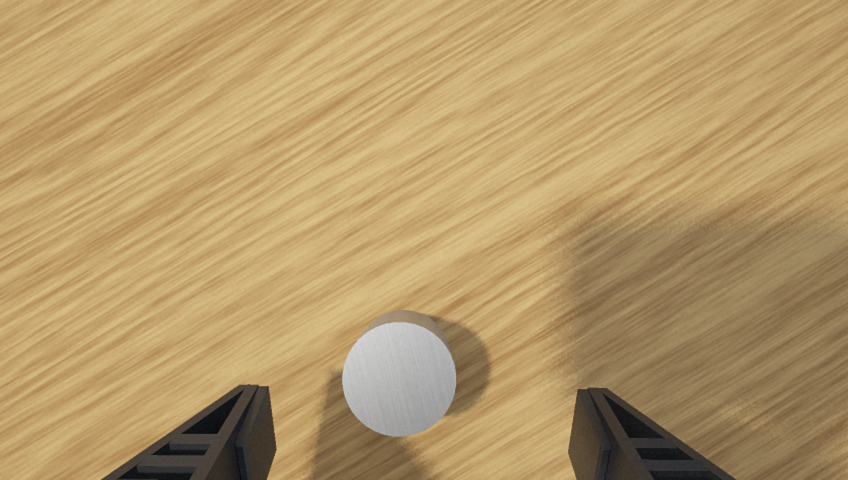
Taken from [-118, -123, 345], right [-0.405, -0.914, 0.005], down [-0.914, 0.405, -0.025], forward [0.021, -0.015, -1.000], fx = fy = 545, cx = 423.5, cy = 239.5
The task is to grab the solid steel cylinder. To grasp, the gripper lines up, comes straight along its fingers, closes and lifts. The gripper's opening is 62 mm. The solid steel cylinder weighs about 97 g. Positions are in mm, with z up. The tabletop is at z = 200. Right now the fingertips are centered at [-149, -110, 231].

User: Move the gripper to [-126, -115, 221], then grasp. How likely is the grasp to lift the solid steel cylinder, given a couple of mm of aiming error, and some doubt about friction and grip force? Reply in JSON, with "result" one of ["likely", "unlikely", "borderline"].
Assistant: {"result": "borderline"}

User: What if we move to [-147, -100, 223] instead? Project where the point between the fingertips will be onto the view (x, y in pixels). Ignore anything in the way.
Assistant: [378, 417]

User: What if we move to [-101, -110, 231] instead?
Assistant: [329, 207]

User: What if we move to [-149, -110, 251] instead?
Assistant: [425, 454]

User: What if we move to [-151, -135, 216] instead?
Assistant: [524, 361]

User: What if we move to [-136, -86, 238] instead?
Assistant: [285, 416]

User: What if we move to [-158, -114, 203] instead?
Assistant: [453, 411]
